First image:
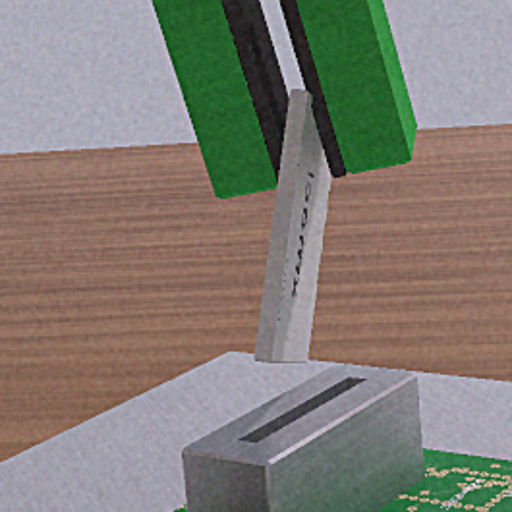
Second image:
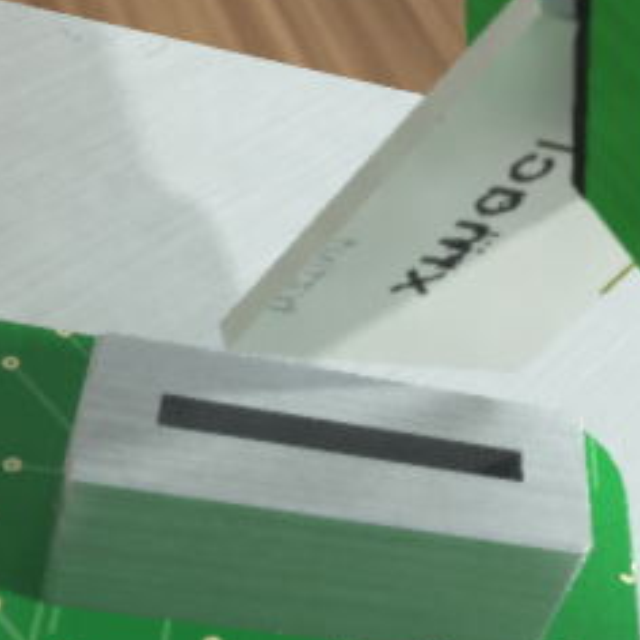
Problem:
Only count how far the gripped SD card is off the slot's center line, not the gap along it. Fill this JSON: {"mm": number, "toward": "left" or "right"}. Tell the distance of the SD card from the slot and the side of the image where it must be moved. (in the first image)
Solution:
{"mm": 2.3, "toward": "right"}
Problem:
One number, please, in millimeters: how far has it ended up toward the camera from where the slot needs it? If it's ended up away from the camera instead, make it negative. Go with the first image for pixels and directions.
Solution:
-2.5 mm
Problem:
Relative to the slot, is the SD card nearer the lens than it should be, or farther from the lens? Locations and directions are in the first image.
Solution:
Farther
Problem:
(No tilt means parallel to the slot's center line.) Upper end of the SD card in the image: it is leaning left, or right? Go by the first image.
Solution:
right
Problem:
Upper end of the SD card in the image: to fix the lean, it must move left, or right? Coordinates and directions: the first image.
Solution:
left
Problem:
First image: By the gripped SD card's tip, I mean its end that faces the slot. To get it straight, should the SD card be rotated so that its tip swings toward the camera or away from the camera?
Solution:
Away from the camera
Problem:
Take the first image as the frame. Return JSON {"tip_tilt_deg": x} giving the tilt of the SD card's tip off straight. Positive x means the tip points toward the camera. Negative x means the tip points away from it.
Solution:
{"tip_tilt_deg": 15}
